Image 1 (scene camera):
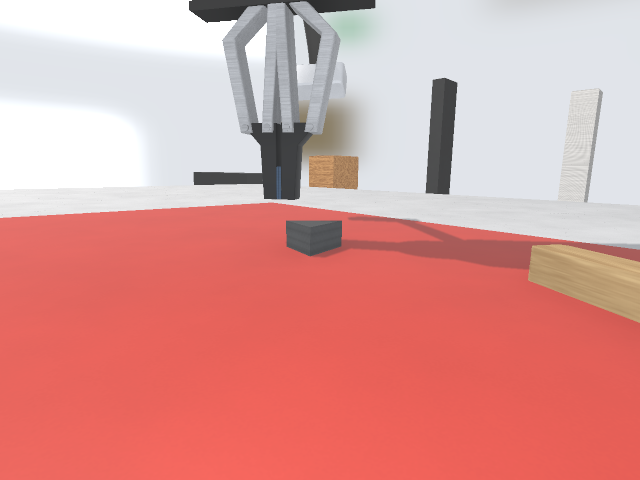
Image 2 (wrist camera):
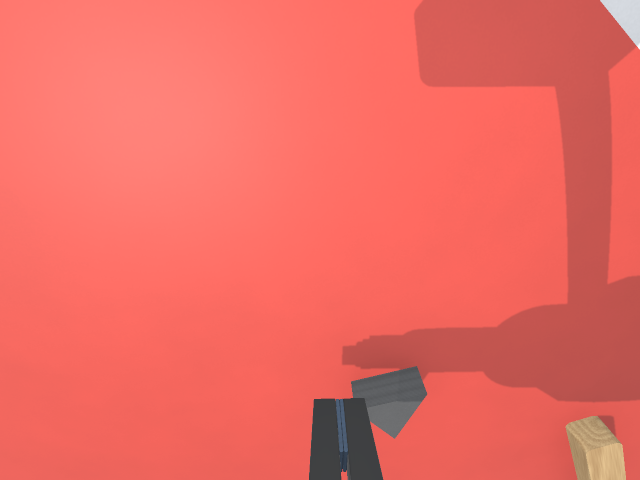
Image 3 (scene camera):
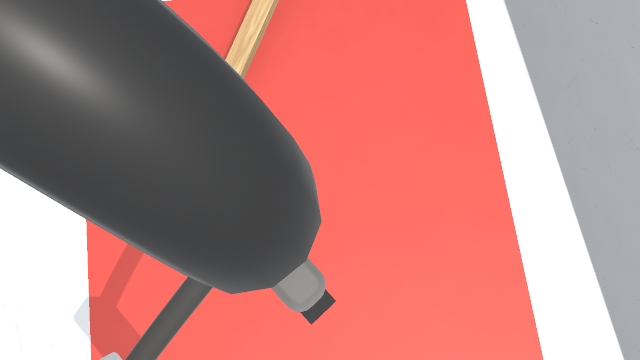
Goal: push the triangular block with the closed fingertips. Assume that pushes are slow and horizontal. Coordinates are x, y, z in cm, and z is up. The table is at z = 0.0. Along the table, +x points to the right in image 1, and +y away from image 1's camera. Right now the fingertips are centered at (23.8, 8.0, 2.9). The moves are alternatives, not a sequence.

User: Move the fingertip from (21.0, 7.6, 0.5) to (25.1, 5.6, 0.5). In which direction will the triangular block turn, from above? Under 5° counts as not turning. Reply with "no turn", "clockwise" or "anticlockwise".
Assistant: no turn

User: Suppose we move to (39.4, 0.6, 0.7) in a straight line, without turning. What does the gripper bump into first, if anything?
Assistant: Nothing

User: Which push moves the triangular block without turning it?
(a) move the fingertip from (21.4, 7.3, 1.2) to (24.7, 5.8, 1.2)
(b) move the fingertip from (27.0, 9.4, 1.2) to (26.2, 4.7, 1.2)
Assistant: (a)
